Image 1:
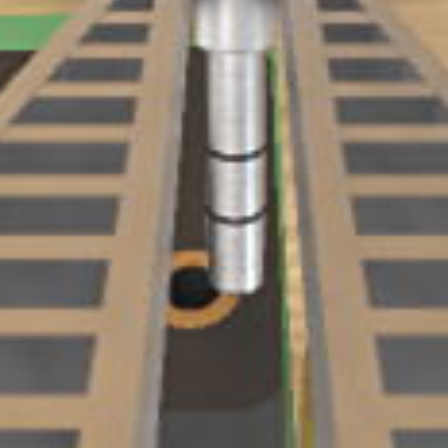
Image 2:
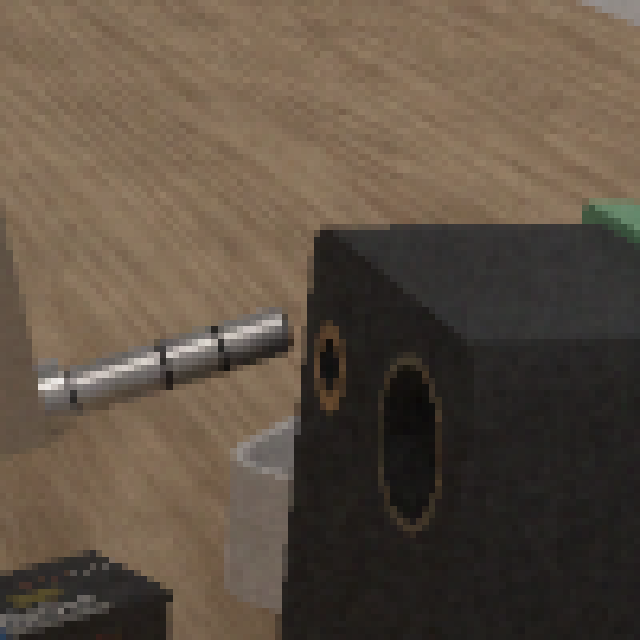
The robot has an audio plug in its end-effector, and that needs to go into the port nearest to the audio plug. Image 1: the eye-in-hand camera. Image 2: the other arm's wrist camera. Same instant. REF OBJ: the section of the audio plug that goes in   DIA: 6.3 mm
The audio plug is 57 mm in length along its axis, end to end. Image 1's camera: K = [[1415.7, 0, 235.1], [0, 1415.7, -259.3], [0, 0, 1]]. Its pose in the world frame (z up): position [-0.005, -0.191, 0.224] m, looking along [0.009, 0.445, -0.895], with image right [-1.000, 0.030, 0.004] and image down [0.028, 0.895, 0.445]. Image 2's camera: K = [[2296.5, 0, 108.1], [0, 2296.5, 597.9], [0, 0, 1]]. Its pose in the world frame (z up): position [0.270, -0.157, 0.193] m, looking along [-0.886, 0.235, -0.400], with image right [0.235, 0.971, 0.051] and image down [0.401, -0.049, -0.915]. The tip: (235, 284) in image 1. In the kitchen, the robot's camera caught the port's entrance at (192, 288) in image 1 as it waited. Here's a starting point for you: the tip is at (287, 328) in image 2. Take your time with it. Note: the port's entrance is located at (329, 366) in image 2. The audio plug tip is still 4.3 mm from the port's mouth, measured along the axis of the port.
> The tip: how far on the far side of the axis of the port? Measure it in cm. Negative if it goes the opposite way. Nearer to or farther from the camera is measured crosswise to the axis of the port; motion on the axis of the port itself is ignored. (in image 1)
-0.38
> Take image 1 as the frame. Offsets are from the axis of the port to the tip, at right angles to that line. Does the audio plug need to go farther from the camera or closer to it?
Farther from the camera, by 3.8 mm.
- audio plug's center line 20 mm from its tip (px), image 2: (140, 372)
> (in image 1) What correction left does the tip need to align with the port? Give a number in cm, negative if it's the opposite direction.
0.50
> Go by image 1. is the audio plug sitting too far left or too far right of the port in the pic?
too far right
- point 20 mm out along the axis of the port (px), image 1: (184, 158)
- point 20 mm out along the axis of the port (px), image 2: (179, 370)
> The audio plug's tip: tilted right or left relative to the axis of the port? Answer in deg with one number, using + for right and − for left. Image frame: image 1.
-2
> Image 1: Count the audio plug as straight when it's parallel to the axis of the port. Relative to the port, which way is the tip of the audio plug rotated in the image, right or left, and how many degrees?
Left, 2 degrees
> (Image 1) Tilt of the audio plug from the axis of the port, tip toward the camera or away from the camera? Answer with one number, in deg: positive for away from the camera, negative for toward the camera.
-16
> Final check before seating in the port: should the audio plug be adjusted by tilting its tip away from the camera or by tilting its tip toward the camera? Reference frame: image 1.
It should be adjusted by tilting its tip 16° away from the camera.
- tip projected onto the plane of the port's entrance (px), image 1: (236, 311)
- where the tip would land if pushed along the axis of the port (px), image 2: (319, 328)
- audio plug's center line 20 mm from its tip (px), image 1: (235, 120)
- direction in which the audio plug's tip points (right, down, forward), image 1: [0.00, 0.98, 0.18]
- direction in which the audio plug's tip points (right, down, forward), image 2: [0.95, -0.29, 0.09]
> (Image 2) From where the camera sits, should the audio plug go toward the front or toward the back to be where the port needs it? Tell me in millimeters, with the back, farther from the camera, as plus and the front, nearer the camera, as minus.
-3.8 mm
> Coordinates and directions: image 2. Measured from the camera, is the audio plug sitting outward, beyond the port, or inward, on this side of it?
Outward
